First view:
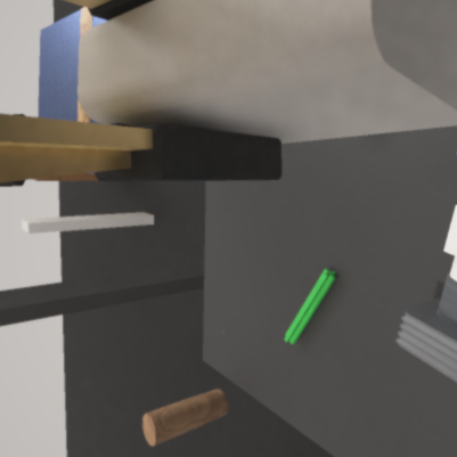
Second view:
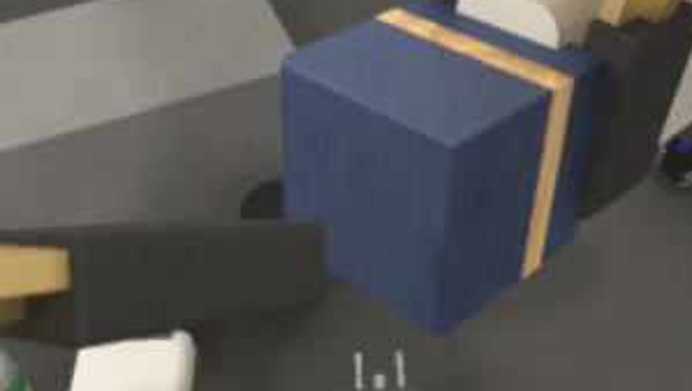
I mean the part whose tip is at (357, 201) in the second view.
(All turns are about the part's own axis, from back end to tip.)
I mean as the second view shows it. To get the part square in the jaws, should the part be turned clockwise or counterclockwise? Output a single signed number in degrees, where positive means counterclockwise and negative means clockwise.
-5

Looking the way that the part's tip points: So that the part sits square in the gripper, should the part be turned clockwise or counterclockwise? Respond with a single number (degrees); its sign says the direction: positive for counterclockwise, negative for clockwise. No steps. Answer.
5

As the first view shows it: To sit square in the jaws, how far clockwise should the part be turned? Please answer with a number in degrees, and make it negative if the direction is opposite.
-5

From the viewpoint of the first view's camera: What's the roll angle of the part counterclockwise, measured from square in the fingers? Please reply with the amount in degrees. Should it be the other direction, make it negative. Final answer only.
-5
